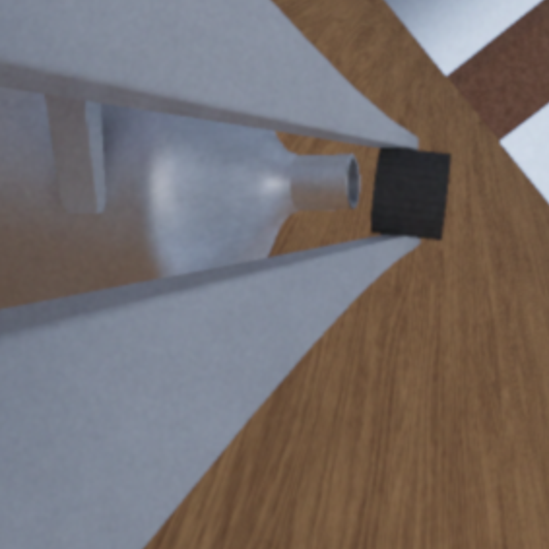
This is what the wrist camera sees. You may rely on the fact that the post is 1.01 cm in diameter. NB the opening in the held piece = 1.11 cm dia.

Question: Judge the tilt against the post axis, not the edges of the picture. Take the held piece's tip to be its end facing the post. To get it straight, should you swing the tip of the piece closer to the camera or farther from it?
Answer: farther
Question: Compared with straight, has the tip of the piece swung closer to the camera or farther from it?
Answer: closer
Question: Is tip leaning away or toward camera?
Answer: toward
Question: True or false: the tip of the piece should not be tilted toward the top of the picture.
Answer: True
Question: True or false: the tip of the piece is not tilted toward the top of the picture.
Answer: False
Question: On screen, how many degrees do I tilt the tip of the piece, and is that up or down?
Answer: 7°, down
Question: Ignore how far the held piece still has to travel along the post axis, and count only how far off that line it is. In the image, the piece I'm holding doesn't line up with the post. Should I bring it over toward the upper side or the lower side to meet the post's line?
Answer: upper
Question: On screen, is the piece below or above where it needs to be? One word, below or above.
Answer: below
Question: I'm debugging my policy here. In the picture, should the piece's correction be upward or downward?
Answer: Upward
